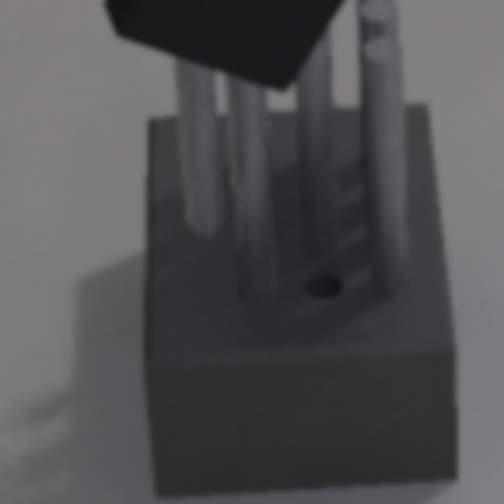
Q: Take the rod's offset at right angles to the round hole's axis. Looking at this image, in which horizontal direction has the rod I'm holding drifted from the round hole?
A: To the left.
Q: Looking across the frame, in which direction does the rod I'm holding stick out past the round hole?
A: To the left.
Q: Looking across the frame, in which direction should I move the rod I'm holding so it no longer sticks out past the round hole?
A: To the right.
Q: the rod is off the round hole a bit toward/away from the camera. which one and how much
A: toward, 5.8 mm
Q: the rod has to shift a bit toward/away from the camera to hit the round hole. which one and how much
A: away, 5.8 mm
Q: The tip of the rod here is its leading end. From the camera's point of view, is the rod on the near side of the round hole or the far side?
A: The near side.
